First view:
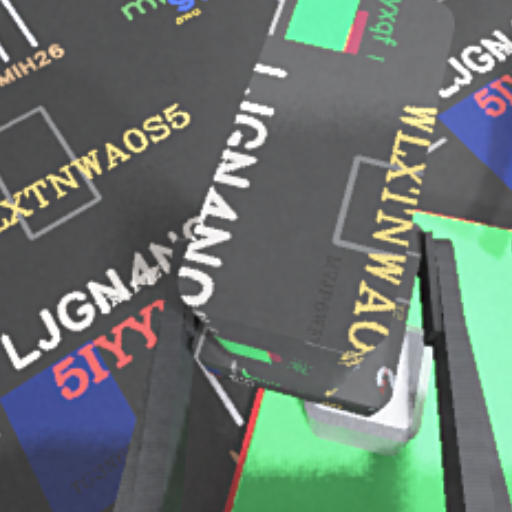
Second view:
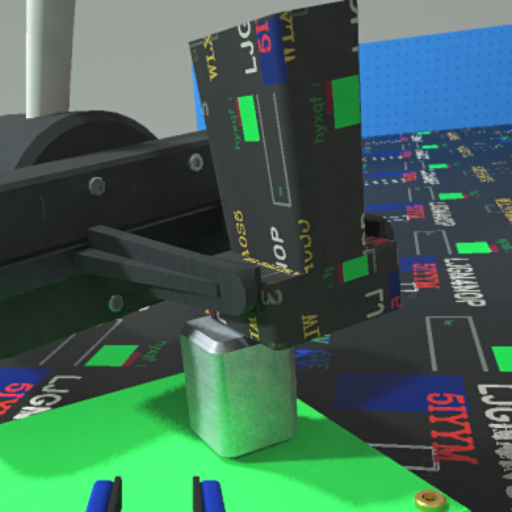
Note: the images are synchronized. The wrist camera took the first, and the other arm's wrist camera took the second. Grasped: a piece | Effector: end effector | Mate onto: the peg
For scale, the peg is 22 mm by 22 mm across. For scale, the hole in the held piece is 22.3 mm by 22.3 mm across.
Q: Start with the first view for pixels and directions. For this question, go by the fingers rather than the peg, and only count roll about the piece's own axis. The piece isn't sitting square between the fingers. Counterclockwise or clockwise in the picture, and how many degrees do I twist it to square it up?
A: Counterclockwise, 15°

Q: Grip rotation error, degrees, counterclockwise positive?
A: -15°
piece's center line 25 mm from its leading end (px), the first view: [316, 266]
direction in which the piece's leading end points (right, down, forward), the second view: [0.19, 0.91, 0.37]
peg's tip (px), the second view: [234, 323]
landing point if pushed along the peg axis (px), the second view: [301, 319]

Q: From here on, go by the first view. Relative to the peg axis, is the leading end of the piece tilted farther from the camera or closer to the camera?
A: farther
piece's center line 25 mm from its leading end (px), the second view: [287, 206]
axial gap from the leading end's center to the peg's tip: 1.8 mm
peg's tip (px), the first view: [371, 369]
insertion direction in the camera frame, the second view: [0.11, 0.92, 0.37]
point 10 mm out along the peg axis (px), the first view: [374, 356]

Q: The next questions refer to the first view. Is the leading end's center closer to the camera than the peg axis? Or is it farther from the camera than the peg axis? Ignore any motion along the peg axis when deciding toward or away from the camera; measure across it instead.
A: farther

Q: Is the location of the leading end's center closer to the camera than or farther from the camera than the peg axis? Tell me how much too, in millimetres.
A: 10.1 mm farther
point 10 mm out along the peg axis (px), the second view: [230, 283]
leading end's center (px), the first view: [311, 310]
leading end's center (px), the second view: [300, 311]
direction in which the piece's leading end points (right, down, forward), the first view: [-0.03, 0.39, 0.92]

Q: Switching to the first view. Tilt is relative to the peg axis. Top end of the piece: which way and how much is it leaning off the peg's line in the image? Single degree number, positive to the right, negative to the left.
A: 4°
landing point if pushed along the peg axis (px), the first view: [311, 313]
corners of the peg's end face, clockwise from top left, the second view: [184, 322], [248, 305], [287, 324], [217, 343]

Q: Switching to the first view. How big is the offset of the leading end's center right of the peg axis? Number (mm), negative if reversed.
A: -12.1

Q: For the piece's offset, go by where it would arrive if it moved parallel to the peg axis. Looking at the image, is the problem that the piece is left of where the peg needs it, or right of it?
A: It's left of it.

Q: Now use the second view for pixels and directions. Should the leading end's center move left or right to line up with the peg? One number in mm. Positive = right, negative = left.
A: -15.8

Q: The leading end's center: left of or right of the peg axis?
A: right
